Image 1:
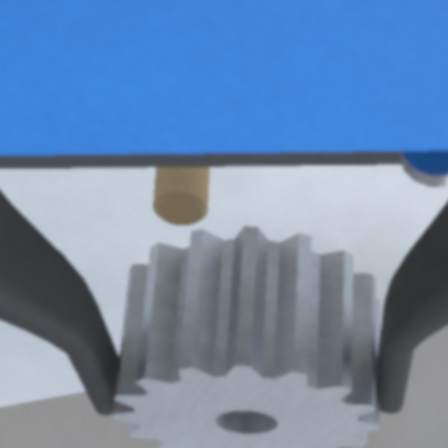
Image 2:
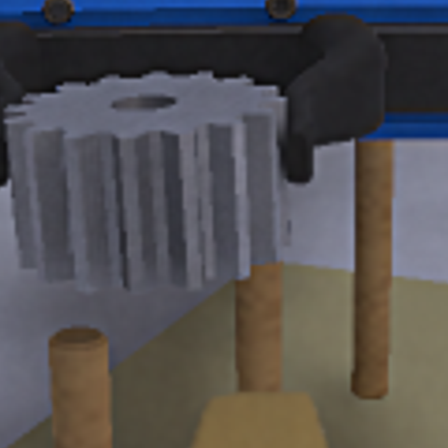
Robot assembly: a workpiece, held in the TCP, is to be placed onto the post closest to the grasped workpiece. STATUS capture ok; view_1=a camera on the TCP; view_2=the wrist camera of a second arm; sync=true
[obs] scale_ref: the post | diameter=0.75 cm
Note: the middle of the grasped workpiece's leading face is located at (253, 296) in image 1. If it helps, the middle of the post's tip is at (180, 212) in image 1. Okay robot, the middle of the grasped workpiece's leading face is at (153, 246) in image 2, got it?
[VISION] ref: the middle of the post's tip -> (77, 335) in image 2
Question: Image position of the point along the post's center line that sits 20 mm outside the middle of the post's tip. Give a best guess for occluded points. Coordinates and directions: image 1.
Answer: (172, 343)
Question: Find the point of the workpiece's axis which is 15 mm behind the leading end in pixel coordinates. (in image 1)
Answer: (247, 401)
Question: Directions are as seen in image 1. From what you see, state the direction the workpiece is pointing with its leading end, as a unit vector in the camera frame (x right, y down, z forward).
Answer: [0.03, -0.93, 0.38]
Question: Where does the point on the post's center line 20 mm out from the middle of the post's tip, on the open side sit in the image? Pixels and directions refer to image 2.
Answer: (70, 181)
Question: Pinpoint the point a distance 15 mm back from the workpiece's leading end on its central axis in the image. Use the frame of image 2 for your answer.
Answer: (145, 127)
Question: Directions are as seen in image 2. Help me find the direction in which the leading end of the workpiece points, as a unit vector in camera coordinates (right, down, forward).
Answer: [0.09, 0.92, 0.39]
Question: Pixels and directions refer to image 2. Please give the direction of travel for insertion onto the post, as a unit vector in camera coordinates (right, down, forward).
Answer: [0.05, 0.93, 0.37]
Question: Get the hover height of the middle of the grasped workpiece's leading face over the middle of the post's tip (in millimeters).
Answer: 12 mm
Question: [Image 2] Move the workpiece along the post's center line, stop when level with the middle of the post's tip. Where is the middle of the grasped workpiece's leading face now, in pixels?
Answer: (156, 340)
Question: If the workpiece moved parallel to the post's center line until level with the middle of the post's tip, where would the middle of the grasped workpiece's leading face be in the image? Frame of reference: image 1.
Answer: (255, 220)
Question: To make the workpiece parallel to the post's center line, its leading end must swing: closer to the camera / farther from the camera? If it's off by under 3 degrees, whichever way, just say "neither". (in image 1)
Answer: neither
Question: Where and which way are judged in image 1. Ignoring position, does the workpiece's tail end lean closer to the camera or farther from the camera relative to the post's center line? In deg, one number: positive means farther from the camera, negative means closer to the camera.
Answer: 1.5
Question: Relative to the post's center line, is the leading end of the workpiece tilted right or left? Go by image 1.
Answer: Right
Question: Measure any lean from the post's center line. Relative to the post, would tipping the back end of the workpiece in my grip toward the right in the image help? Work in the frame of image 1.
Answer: Yes
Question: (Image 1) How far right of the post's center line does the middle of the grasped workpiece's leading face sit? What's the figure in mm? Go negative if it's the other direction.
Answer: 10
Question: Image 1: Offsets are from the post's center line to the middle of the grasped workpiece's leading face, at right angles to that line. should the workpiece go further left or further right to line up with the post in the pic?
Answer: further left
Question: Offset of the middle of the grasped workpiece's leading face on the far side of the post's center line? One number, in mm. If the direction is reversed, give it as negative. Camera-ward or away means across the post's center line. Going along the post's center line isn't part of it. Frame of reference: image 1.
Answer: 1
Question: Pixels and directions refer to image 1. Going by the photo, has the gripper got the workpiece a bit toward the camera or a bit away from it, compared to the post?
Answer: A bit away from the camera, 1 mm.
